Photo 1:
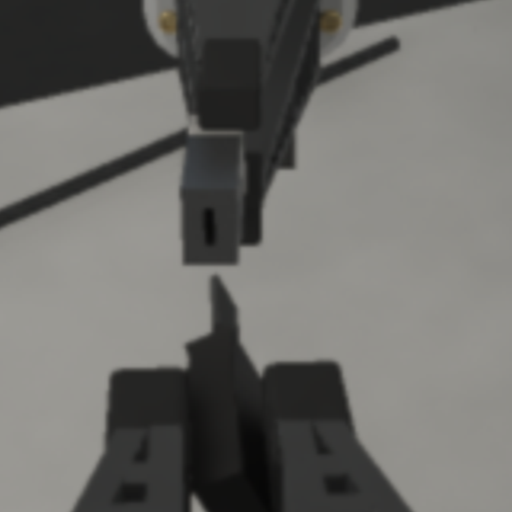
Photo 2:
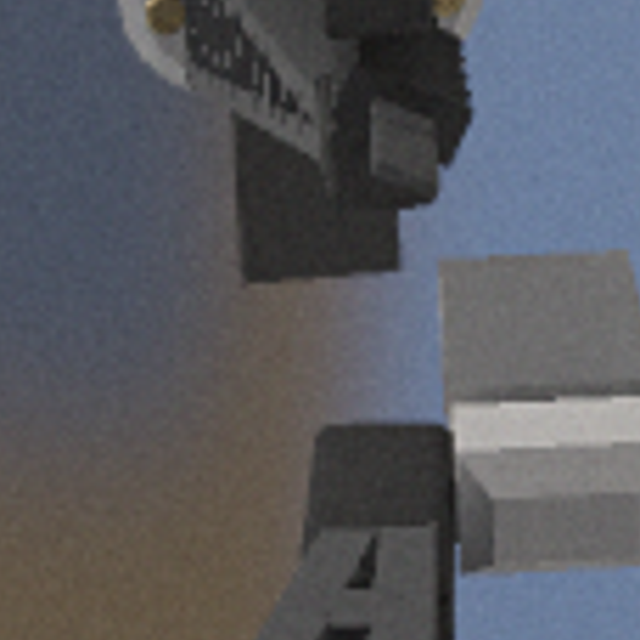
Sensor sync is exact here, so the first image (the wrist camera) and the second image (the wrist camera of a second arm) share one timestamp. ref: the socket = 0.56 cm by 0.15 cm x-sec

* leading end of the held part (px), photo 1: (223, 292)
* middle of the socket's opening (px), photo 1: (209, 227)
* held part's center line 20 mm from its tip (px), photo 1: (231, 404)
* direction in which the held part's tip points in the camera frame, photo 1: [-0.03, -0.40, 0.92]
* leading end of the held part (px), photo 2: (406, 179)
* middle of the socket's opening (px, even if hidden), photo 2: (533, 309)
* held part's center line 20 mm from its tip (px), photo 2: (400, 95)
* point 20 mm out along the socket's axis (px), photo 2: (510, 173)
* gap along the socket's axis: 26.9 mm
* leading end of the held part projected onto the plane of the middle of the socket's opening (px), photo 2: (418, 362)
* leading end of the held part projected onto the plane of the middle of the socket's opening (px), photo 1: (233, 178)
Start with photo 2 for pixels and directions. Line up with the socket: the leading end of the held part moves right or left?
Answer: right
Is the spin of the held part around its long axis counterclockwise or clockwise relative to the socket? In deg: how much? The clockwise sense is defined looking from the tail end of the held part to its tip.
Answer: counterclockwise, 25 degrees
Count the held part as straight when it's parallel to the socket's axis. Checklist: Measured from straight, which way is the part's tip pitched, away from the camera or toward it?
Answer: The tip is pitched 5° toward the camera.
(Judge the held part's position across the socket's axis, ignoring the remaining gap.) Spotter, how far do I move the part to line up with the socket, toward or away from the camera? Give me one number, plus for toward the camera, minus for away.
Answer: +2.6 mm
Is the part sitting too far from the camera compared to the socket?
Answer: Yes
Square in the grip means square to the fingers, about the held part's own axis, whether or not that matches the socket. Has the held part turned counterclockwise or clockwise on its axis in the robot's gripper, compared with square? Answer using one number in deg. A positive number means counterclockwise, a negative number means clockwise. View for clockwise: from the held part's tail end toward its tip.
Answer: 25
